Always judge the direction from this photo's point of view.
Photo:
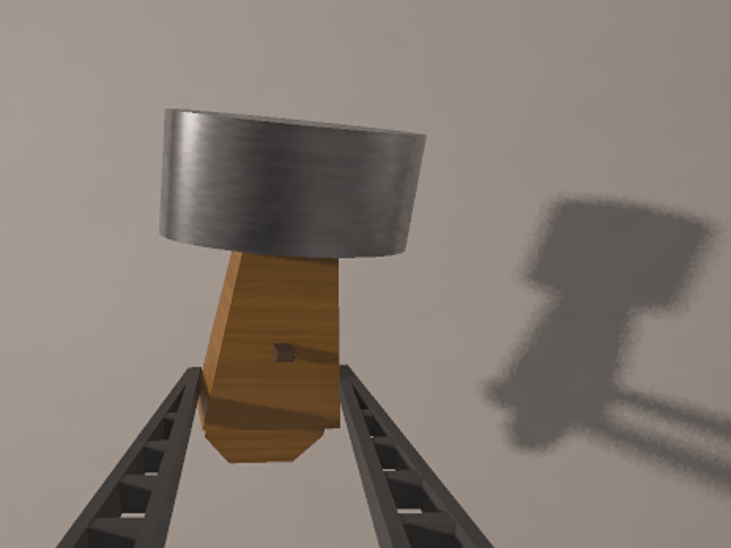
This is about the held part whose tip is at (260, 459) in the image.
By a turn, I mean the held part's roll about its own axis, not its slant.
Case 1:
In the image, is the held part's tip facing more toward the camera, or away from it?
Away

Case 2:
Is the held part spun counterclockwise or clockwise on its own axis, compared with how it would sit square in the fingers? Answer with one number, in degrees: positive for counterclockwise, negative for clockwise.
11

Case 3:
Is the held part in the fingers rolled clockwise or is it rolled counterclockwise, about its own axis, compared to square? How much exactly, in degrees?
11° counterclockwise
